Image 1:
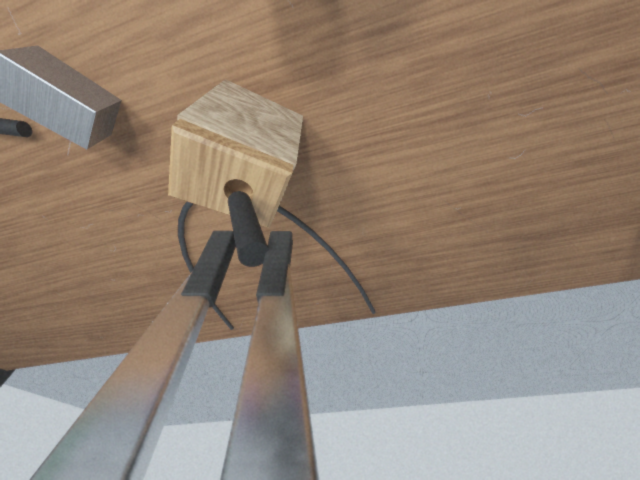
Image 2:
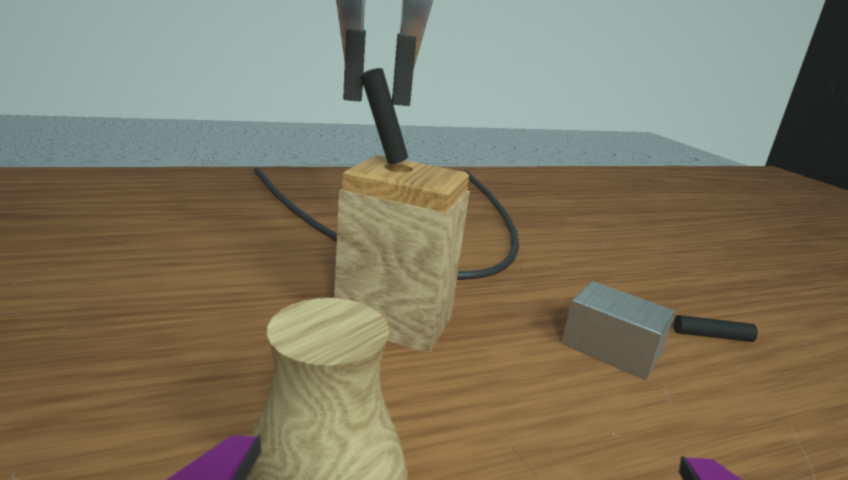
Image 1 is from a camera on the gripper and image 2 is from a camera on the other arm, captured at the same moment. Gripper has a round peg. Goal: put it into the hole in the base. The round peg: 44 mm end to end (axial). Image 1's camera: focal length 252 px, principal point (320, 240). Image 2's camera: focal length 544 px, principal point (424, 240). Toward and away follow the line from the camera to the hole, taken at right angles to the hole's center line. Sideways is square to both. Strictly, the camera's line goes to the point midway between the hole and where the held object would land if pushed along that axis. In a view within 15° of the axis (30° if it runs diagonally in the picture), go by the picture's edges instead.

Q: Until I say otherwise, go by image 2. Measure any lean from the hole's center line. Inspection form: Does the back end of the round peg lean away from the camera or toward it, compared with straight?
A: The back end leans 8° toward the camera.
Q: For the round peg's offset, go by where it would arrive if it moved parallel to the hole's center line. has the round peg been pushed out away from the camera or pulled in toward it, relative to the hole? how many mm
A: pushed out away from the camera, 3 mm
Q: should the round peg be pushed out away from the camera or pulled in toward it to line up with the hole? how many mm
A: pulled in toward the camera, 3 mm
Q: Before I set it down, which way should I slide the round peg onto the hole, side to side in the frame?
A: Right
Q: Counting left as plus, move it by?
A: -1 mm
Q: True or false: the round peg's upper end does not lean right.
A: true
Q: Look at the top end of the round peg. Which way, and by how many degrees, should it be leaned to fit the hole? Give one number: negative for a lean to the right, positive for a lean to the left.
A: -20°
